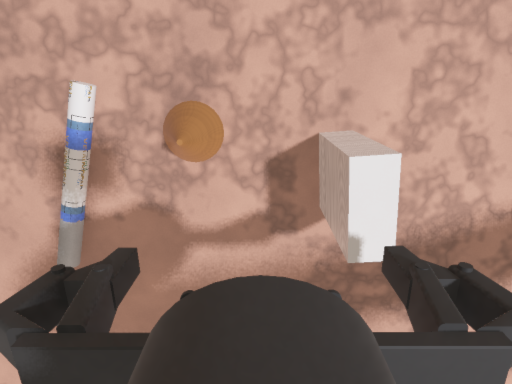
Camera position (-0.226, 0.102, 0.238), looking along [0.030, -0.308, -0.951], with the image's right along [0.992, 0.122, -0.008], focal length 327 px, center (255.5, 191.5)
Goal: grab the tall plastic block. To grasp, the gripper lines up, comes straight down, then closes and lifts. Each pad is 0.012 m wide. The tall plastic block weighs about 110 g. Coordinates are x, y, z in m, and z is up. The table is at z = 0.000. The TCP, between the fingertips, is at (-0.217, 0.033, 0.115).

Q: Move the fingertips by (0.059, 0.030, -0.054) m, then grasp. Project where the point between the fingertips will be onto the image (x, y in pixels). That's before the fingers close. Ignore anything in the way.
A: (372, 174)

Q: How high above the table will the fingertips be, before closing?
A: 0.061 m

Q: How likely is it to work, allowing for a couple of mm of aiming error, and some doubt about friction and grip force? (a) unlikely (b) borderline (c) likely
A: c
